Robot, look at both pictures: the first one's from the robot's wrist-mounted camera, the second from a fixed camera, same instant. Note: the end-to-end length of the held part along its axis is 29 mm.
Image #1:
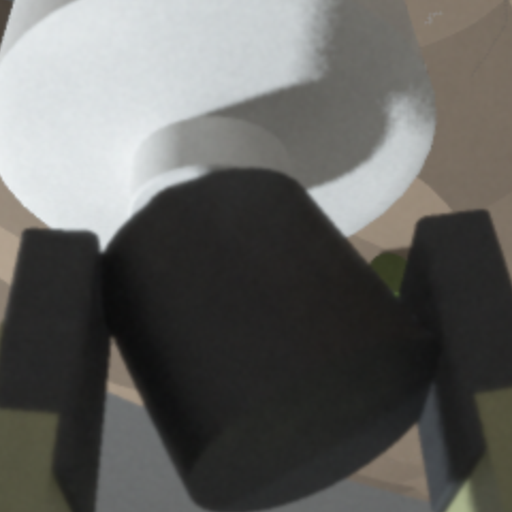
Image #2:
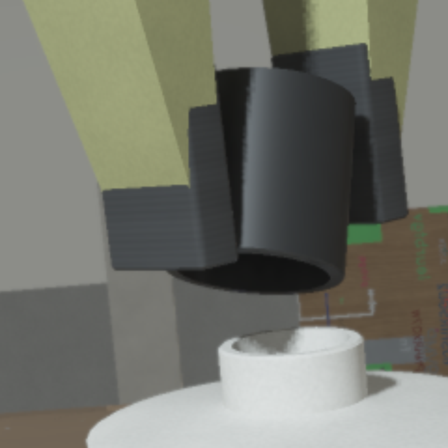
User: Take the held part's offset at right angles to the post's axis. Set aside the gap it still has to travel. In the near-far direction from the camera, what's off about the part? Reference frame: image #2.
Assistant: It's too far from the camera.

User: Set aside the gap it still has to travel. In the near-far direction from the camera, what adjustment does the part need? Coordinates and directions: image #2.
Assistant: Move it nearer the camera.

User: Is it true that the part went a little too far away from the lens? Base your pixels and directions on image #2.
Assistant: Yes

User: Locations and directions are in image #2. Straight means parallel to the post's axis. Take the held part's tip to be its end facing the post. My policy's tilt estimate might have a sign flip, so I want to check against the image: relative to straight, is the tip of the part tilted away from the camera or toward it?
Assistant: The tip is tilted toward the camera.

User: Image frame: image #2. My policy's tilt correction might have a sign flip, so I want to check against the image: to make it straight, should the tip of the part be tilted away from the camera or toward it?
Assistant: The tip should be tilted away from the camera.

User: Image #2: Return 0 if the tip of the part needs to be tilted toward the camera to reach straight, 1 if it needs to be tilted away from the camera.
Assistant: 1

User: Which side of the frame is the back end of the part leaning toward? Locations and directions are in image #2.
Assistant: Right

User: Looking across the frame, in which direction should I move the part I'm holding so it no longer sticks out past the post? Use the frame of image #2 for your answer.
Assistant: To the right.

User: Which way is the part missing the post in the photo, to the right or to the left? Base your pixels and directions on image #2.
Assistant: It's missing it to the left.

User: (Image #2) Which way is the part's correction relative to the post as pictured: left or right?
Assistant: Right
